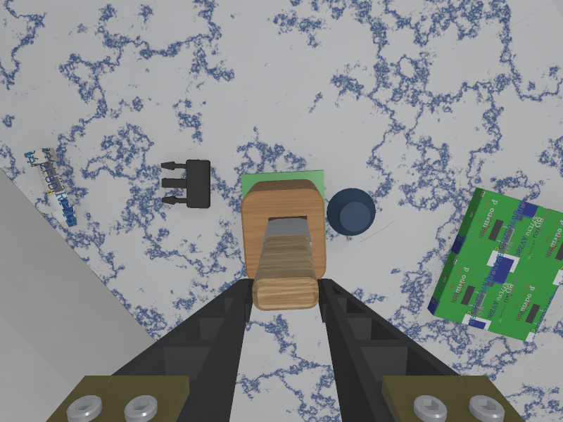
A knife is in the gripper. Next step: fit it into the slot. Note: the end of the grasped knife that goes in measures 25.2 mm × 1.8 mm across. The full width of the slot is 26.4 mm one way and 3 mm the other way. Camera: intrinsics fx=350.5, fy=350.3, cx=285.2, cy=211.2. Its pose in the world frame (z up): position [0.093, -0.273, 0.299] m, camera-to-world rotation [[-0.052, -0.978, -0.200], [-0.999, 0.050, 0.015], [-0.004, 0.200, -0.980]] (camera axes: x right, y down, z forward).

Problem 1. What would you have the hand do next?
It's lined up and straight, so push it straight in.

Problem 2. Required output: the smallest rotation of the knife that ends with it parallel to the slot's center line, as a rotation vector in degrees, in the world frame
[0, 0, 0]

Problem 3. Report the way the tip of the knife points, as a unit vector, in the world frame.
[0.00, -0.01, -1.00]

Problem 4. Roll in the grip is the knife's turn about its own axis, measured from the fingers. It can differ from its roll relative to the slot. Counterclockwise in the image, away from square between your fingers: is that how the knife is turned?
Yes

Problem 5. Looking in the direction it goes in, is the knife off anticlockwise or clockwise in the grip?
anticlockwise

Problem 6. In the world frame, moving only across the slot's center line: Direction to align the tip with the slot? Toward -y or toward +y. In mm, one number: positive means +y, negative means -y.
0
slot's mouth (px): (287,218)
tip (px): (287,219)
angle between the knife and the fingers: 1 deg
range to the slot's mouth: 23.7 cm
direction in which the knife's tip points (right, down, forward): [0.01, -0.20, 0.98]
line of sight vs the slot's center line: 13 deg

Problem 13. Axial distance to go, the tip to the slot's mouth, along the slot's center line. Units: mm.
Hard to tell when looking along the axis: roughly 0 to 3 mm. A look from the side would help.
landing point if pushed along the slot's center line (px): (287,218)
